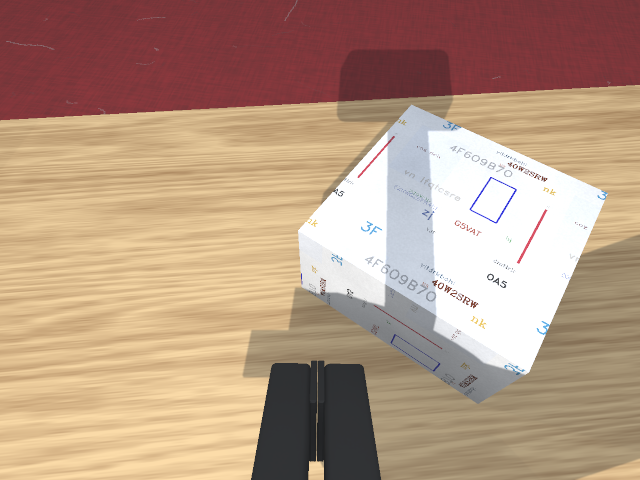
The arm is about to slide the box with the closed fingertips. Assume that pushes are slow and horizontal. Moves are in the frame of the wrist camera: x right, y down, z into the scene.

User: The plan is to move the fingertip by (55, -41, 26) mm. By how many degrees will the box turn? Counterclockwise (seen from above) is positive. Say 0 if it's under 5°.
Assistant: 26

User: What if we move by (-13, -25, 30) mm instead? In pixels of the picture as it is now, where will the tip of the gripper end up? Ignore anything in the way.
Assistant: (283, 298)
